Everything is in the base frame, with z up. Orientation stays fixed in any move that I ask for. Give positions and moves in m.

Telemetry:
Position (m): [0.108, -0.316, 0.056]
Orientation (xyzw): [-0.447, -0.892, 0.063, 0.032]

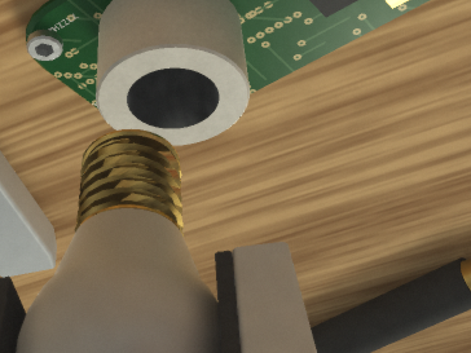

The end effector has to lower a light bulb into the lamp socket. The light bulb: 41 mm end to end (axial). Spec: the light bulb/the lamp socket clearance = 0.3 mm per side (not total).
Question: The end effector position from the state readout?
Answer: [0.108, -0.316, 0.056]

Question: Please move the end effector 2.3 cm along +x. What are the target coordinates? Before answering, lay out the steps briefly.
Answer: Now at [0.108, -0.316, 0.056]
Move by [0.023, 0.000, 0.000]
x: 0.108 + 0.023 = 0.131
y: -0.316 + 0.000 = -0.316
z: 0.056 + 0.000 = 0.056
Answer: [0.131, -0.316, 0.056]

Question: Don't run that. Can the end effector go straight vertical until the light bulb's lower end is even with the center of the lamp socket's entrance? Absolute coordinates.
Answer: [0.108, -0.316, 0.041]
